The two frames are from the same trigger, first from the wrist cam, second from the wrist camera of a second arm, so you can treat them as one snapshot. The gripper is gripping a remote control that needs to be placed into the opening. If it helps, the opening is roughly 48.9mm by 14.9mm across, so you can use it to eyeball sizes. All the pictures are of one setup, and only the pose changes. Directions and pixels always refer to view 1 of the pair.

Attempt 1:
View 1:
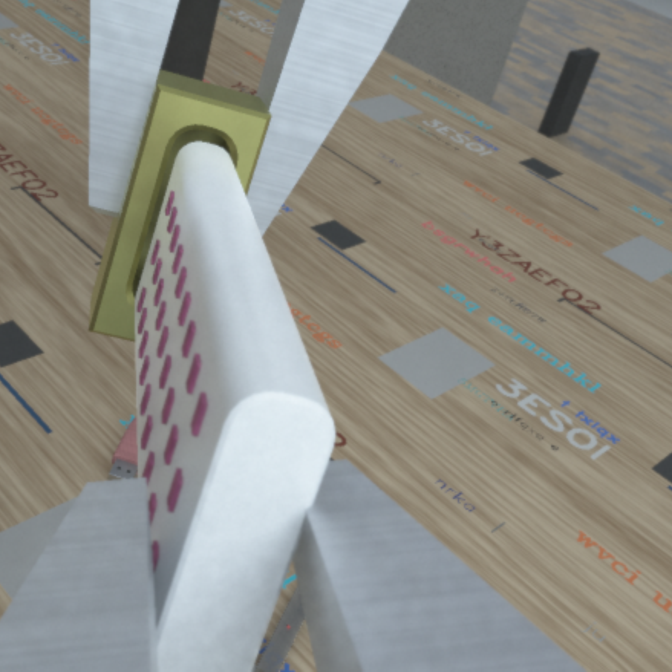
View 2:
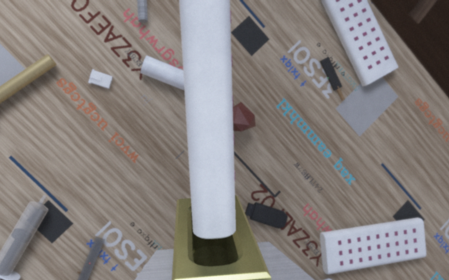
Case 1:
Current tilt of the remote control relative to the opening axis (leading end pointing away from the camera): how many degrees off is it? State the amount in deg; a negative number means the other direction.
0
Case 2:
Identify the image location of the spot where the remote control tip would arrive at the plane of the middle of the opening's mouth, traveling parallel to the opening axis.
(180, 225)

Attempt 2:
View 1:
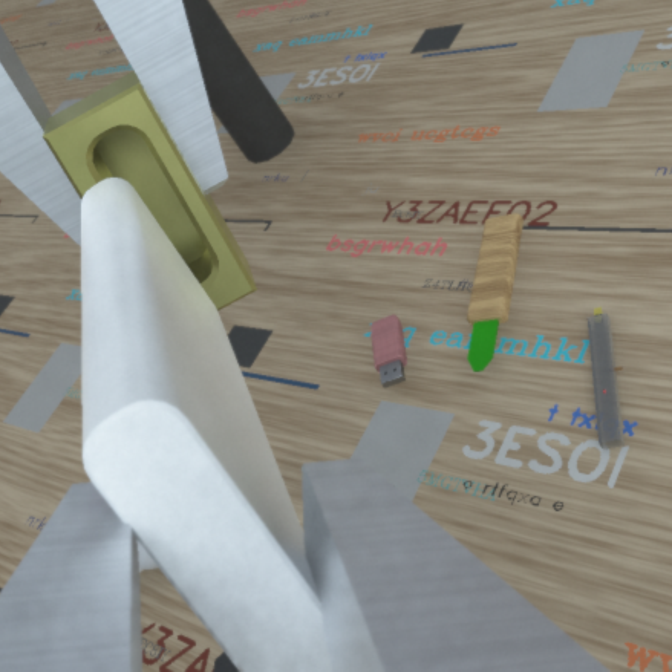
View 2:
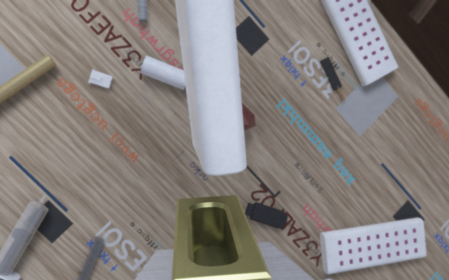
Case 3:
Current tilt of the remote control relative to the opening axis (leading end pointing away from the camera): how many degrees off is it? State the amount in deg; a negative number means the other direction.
3
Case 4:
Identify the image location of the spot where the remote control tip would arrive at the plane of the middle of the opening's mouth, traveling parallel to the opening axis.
(149, 227)
